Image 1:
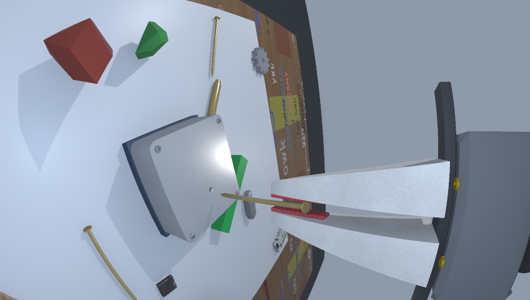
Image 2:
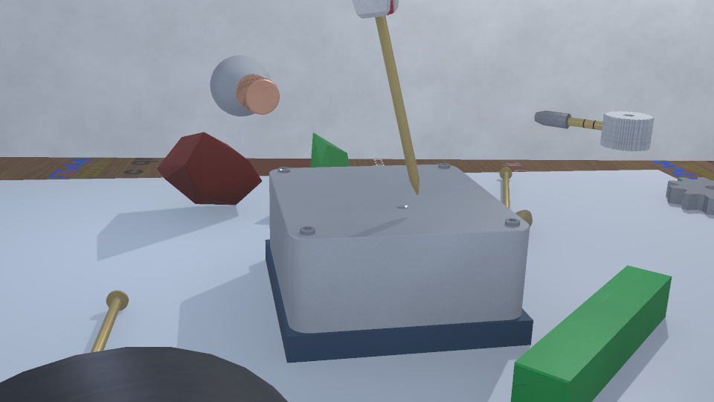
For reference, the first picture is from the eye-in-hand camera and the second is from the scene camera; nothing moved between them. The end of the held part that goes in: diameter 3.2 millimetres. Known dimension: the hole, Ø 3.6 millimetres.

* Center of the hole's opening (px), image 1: [210, 189]
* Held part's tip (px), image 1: [220, 194]
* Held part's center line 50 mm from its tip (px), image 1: [267, 202]
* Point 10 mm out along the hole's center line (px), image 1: [220, 191]
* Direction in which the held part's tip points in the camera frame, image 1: [-0.73, 0.06, 0.68]
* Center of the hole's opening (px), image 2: [401, 206]
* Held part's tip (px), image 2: [417, 194]
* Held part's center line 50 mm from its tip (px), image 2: [383, 34]
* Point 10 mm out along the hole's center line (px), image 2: [403, 176]
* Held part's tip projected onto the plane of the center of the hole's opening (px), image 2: [416, 211]
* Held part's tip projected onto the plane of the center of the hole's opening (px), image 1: [215, 193]

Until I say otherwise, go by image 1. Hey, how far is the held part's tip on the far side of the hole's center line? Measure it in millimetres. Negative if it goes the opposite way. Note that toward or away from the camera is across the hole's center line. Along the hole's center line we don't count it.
6.1

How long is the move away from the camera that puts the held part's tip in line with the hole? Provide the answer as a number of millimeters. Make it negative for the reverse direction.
-6.1

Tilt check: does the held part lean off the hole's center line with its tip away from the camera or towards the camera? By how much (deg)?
Away, 15.3 degrees

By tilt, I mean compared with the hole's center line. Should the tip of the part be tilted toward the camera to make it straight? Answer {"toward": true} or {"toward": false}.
{"toward": true}
